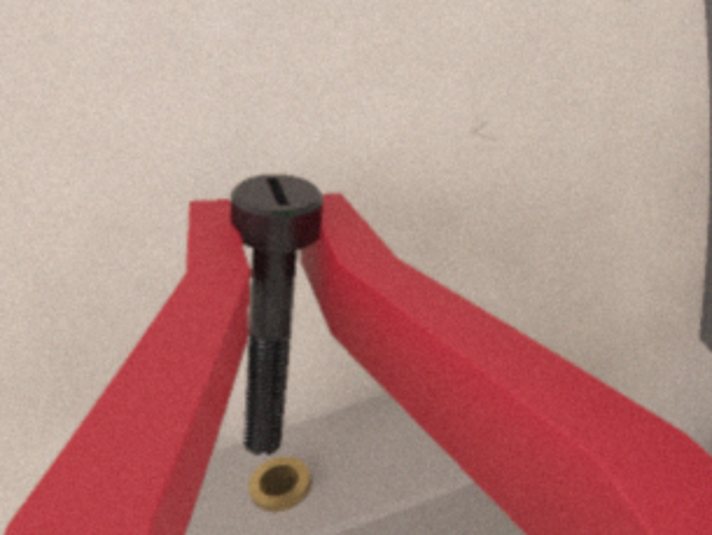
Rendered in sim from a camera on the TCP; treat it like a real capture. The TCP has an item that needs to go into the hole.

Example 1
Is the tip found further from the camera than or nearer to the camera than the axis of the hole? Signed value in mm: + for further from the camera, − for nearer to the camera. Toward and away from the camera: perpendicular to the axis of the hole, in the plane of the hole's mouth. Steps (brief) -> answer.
Tip at [262, 443], hole at [278, 480]
Gap along the axis ≈ 8.2 mm
Pushed straight in, it lands at [276, 476]
Its miss has a component of 4.7 px further from the camera
Scale that way ≈ 4.64 px/mm
Offset = 4.7 / 4.64 = 1.0 mm
=> 1.0
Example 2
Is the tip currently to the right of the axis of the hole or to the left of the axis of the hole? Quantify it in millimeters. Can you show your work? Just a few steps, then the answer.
Tip at [262, 443], hole at [278, 480]
Gap along the axis ≈ 8.2 mm
Pushed straight in, it lands at [276, 476]
Its miss has a component of 0.6 px to the left
Scale that way ≈ 6.44 px/mm
Offset = 0.6 / 6.44 = 0.1 mm
=> Left, 0.1 mm
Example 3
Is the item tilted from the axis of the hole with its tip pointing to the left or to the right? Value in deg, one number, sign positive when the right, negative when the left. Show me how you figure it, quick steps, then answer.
Tip at [262, 443]
30 mm back along its center line: [273, 274]
If it were straight, that would be at [196, 290]
The difference has a component of 76.5 px to the right
At about 7.82 px/mm, that's 76.5 / 7.82 = 9.8 mm
Its tail end leans asin(9.8 / 30) = 19° that way, so its tip points to the left
=> -19
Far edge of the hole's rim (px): [272, 466]
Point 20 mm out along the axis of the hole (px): [241, 393]
